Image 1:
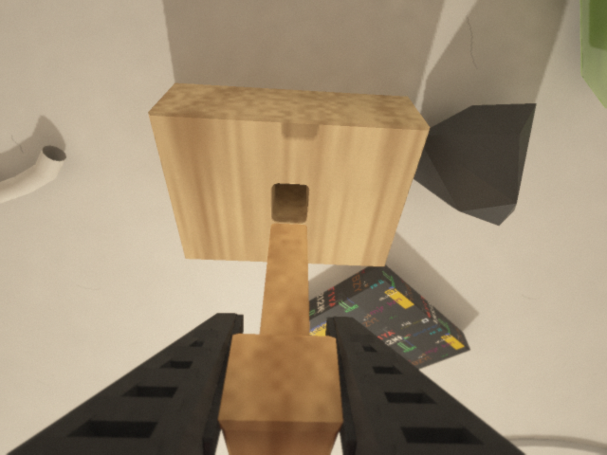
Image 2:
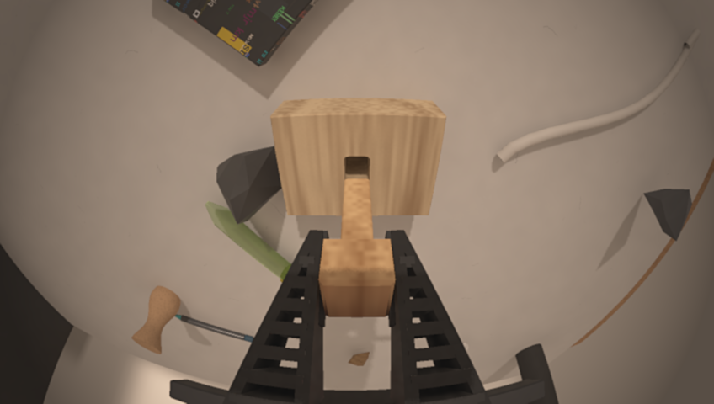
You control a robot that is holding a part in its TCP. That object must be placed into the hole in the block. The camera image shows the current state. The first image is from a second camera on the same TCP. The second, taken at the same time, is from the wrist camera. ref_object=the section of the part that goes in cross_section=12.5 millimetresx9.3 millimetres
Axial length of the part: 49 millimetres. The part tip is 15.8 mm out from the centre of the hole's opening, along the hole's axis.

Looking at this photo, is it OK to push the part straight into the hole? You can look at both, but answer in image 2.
Yes. It's lined up and straight, so slide it straight in.
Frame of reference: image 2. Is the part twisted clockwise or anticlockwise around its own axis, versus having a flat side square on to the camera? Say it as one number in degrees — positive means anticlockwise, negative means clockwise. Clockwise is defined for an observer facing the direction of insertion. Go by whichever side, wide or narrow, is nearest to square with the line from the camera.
0
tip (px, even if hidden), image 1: (288, 239)
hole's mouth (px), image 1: (290, 204)
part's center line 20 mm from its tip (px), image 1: (286, 300)
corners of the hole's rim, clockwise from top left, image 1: (271, 183), (309, 185), (306, 223), (271, 221)
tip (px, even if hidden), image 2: (357, 191)
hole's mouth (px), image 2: (356, 171)
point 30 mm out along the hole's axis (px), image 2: (356, 215)
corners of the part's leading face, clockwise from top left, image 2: (346, 179), (367, 179), (366, 202), (347, 202)
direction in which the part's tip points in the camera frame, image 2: [0.00, -0.60, 0.80]
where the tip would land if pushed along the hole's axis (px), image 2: (357, 170)
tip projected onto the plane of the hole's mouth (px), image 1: (290, 204)
